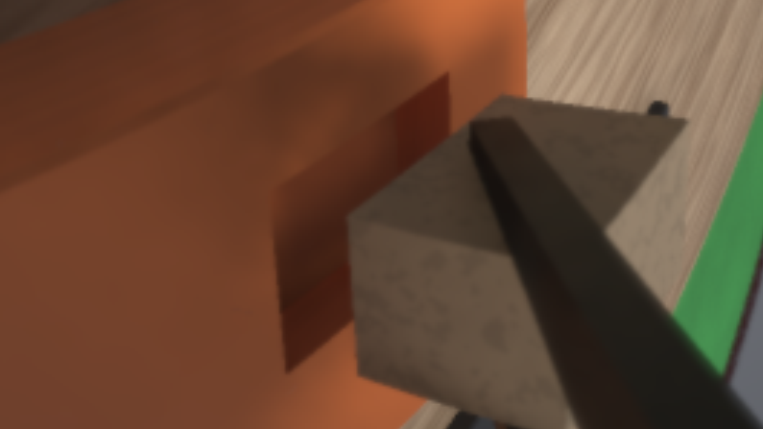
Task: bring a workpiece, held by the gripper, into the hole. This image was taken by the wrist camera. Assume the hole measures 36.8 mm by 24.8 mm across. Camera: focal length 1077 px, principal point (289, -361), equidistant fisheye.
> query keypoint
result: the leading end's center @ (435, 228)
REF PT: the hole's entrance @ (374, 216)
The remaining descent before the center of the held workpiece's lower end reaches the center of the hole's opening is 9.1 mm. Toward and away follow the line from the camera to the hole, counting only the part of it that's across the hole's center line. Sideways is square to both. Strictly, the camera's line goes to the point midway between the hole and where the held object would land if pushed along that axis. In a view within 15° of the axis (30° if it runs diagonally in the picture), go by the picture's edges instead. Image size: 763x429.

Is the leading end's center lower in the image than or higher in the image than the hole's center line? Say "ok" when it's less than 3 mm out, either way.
ok
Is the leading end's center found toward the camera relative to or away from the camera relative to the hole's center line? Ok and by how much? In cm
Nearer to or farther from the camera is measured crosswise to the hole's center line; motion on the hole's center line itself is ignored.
0.18 cm toward
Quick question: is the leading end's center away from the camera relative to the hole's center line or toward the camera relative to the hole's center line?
toward
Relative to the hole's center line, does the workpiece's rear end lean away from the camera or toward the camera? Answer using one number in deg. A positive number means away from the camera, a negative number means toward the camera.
0
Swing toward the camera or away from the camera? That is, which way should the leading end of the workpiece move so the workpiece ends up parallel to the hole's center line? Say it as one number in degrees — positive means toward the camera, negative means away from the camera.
0
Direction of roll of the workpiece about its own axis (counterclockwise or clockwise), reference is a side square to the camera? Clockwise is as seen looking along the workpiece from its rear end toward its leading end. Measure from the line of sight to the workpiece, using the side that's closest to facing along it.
counterclockwise
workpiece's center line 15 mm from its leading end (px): (556, 256)
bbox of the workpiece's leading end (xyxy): [346, 93, 502, 375]
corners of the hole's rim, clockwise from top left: (268, 192), (449, 70), (454, 232), (286, 375)
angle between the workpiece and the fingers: 52°
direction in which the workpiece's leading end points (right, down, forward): [-0.79, 0.06, 0.61]
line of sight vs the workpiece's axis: 64°
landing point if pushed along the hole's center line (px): (367, 211)
